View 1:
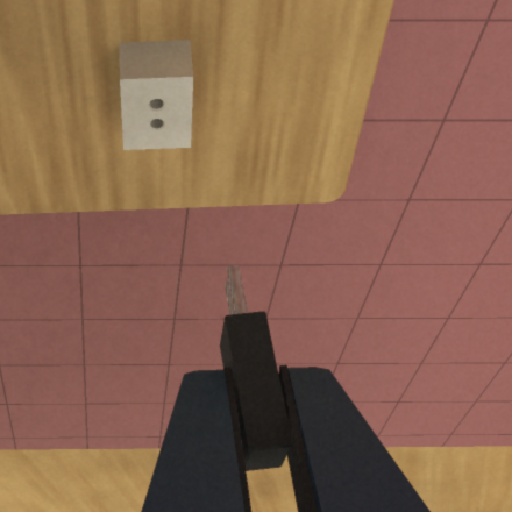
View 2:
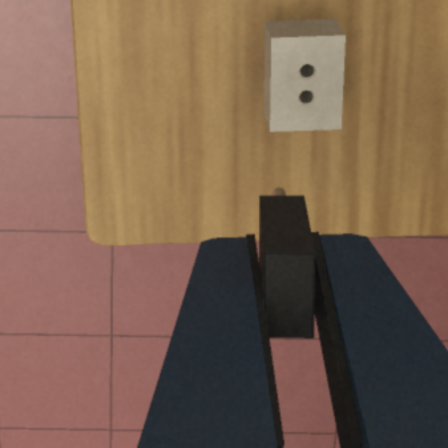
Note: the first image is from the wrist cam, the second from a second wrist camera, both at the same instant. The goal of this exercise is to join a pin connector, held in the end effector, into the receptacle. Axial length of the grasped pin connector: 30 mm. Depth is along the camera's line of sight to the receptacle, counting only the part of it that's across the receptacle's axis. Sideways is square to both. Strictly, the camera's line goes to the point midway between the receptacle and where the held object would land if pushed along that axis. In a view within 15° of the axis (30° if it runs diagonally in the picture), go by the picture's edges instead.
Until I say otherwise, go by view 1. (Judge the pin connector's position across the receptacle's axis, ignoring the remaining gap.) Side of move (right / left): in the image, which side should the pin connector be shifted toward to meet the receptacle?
Left
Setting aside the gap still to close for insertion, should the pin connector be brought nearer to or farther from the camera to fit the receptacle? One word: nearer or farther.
farther
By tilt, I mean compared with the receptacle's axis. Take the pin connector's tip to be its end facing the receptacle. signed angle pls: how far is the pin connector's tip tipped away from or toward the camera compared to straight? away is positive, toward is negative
-8°
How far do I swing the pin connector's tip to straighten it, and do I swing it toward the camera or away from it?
8°, away from the camera
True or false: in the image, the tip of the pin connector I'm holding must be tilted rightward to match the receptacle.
True
